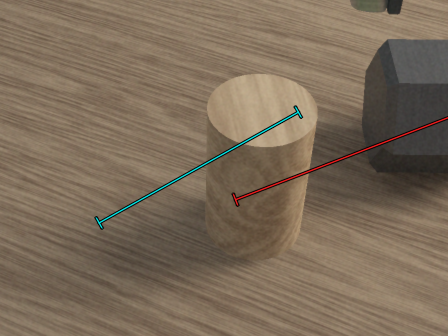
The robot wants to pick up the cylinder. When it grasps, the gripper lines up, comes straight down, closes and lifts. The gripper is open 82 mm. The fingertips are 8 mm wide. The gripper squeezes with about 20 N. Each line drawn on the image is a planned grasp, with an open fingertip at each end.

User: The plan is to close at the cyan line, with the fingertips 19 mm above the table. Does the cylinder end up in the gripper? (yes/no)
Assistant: no
